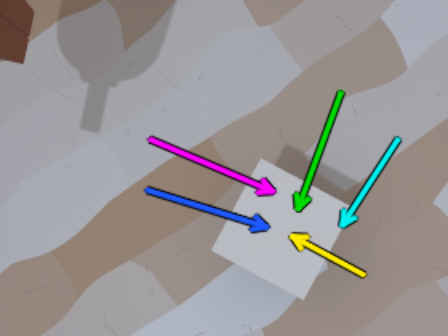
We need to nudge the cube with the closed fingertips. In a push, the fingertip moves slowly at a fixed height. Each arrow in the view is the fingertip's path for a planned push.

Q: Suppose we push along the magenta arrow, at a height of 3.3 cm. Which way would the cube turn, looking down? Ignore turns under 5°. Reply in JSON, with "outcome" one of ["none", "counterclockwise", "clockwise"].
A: {"outcome": "clockwise"}

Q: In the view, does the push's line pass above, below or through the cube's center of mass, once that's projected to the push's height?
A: Above it

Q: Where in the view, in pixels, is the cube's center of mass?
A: (286, 232)

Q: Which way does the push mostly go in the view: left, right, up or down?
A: right

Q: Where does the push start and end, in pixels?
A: From (150, 139) to (272, 191)
